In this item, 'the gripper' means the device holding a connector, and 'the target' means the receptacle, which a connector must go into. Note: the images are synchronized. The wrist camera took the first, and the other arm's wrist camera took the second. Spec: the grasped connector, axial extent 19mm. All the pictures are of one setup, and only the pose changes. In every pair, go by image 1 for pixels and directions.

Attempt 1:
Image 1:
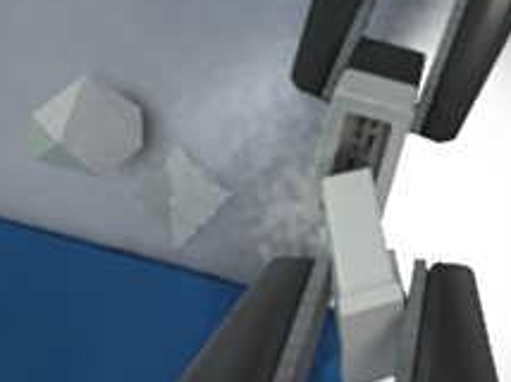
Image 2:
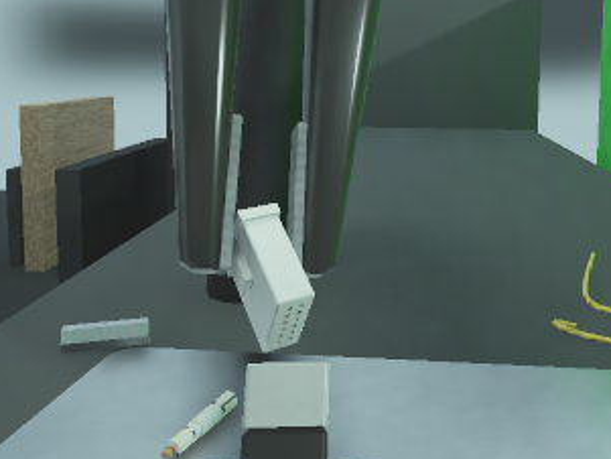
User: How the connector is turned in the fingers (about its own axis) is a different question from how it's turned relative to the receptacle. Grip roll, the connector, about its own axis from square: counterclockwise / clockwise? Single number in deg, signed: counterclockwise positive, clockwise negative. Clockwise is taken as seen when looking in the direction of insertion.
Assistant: -1.5

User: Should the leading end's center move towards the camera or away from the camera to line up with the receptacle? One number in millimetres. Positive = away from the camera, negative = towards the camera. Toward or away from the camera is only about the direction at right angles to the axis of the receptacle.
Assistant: -2.1

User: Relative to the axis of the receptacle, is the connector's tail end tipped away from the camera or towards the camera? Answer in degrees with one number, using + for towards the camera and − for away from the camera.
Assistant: -20.0

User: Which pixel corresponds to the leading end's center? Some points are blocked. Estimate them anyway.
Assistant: (347, 207)

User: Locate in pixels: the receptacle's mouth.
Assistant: (355, 167)

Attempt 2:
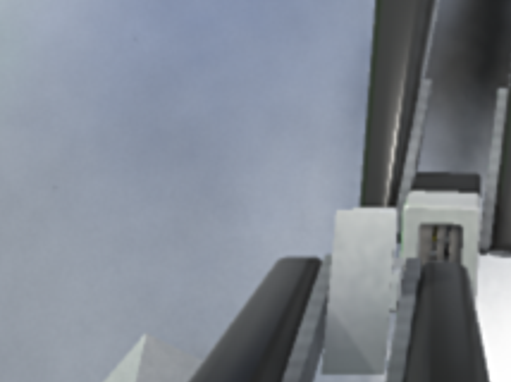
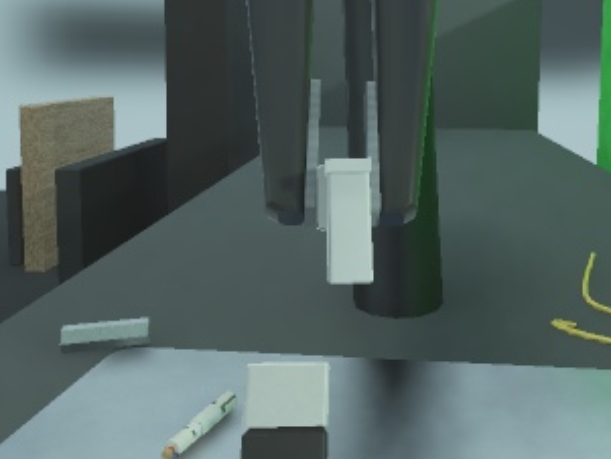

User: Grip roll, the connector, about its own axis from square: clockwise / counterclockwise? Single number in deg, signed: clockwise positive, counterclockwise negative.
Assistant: -0.3

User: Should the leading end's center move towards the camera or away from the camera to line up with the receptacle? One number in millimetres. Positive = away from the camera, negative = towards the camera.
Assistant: 2.9

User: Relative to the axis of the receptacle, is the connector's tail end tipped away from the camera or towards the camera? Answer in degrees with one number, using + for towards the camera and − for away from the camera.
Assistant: 10.8

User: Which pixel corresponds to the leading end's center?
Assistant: (370, 267)

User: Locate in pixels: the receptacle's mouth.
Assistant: (438, 278)

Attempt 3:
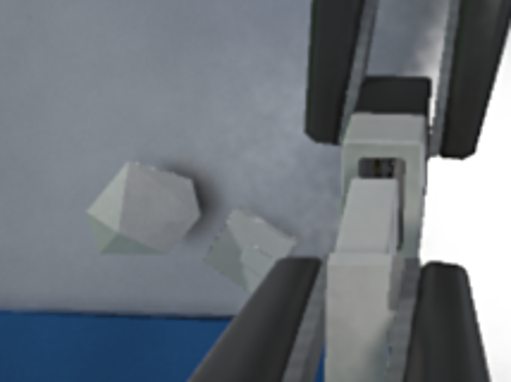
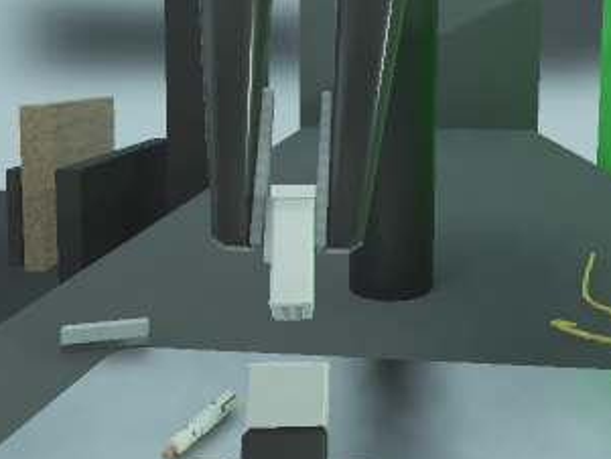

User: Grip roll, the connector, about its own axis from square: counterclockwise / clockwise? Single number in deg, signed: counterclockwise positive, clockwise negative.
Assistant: -0.1

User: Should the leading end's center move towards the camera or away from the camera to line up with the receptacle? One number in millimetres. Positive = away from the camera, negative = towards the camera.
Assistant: 1.7

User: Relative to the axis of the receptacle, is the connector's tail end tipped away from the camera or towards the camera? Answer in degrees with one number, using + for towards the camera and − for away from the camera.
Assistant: -1.6

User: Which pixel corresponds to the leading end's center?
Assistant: (373, 227)

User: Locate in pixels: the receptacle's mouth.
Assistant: (380, 206)

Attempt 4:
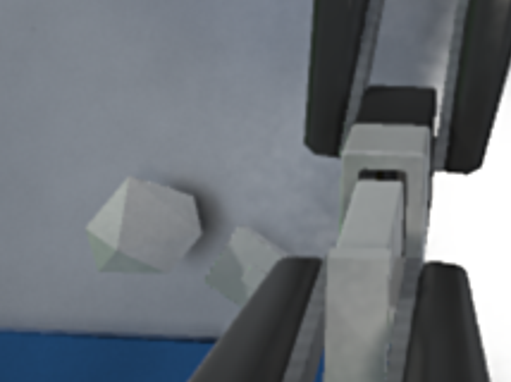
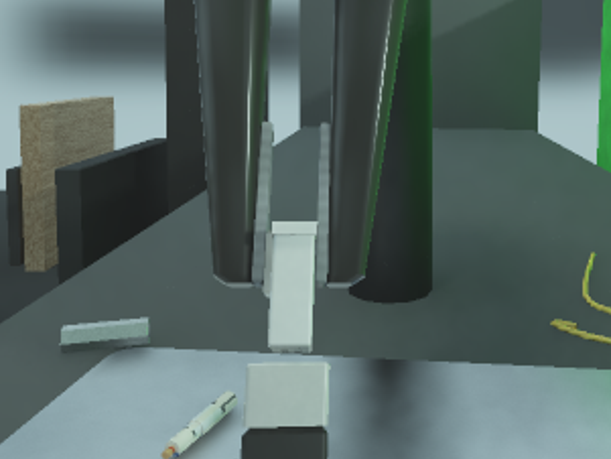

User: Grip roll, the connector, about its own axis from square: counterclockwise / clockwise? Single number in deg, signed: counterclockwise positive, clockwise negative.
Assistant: 0.0

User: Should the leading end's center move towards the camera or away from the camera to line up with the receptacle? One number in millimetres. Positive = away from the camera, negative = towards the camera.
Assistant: 0.0

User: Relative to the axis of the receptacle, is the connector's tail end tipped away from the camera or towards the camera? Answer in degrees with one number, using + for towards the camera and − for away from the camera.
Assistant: 0.0

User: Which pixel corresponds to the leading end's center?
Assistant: (378, 232)

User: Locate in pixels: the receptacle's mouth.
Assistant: (381, 221)

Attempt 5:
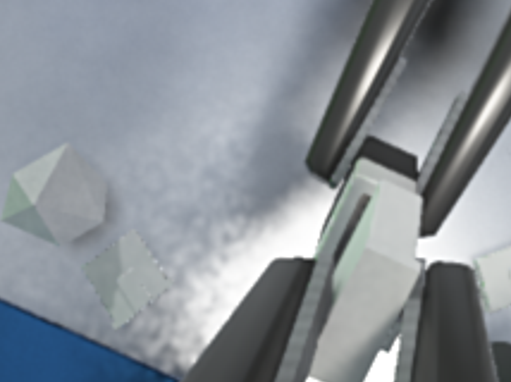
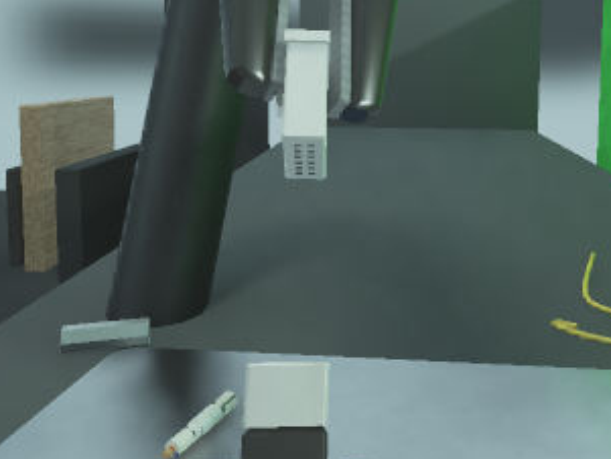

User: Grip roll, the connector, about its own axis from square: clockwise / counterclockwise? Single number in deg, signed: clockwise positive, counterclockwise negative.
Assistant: 24.0

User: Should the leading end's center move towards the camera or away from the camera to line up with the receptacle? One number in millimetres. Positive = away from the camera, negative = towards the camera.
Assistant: 13.7

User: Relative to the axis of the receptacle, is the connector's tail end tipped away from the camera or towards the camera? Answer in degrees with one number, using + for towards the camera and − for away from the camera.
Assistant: -6.7

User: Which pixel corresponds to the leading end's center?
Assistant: (378, 235)

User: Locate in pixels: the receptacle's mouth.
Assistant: (360, 242)
